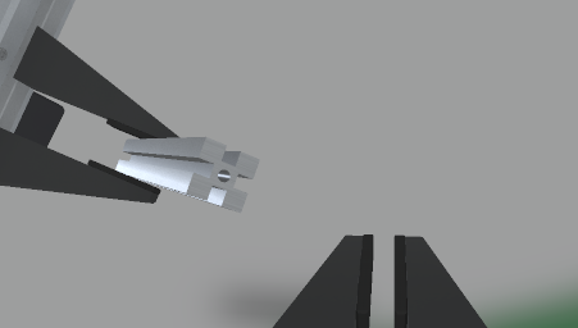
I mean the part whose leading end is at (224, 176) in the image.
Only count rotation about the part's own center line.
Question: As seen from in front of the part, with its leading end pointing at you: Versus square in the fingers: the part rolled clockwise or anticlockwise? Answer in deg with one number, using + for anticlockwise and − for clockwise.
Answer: 4
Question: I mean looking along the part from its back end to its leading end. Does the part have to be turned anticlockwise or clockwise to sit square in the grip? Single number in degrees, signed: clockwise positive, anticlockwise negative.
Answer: -4
